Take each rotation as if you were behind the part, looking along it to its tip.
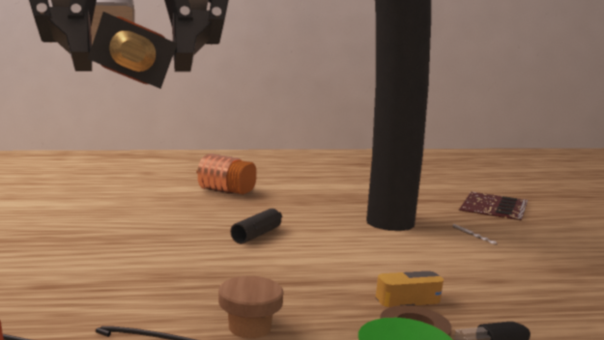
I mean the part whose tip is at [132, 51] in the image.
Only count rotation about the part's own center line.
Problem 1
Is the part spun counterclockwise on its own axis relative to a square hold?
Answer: Yes
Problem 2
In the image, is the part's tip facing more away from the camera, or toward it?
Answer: Toward
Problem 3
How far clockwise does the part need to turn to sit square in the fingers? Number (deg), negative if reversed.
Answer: +22
